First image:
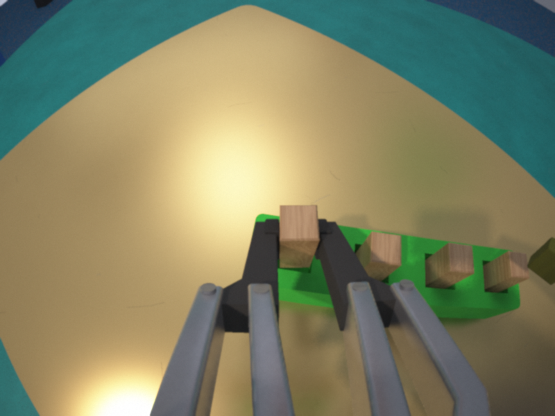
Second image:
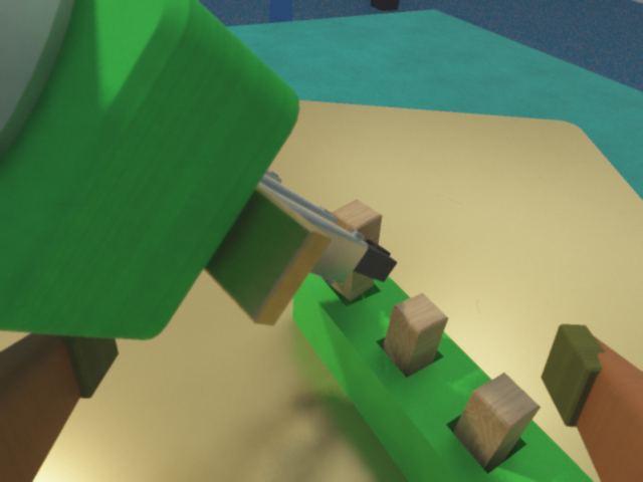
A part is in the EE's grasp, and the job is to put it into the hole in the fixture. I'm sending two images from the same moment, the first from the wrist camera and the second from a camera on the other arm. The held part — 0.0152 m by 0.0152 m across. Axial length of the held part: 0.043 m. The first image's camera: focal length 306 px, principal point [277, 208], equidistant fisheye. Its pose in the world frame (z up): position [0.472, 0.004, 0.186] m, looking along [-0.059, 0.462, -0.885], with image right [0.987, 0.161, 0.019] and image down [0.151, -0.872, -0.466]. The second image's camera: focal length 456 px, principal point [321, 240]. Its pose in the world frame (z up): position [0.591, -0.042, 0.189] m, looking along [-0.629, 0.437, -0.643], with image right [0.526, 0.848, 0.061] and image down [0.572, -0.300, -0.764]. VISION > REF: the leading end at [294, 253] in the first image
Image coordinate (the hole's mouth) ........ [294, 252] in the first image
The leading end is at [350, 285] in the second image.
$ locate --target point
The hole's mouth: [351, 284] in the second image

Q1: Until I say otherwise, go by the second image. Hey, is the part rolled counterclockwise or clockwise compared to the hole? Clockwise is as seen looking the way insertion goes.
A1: Counterclockwise
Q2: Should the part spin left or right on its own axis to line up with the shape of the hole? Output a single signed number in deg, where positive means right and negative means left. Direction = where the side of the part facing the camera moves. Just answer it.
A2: -10
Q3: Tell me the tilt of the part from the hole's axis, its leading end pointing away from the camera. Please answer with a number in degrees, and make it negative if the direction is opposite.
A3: 1
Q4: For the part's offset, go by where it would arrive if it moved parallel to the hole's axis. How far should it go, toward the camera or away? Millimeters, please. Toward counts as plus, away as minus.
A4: -0.8 mm
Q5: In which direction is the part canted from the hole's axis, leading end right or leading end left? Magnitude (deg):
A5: Right, 2 degrees
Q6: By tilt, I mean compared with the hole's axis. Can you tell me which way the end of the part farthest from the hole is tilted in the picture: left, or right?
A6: Left
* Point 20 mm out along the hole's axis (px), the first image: [297, 237]
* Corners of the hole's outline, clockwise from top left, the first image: [278, 231], [315, 237], [310, 273], [271, 267]
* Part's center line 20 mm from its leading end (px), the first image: [296, 241]
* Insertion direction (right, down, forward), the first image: [-0.02, 0.47, 0.88]
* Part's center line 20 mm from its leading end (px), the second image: [353, 253]
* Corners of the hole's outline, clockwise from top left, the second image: [322, 278], [356, 265], [381, 291], [346, 306]
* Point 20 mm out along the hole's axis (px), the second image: [356, 253]
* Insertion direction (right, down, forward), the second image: [-0.06, 0.76, 0.64]
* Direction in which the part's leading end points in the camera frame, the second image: [-0.02, 0.76, 0.65]
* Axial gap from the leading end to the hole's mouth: 0.6 mm
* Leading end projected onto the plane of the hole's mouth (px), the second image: [350, 285]
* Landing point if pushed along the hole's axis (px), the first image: [294, 254]
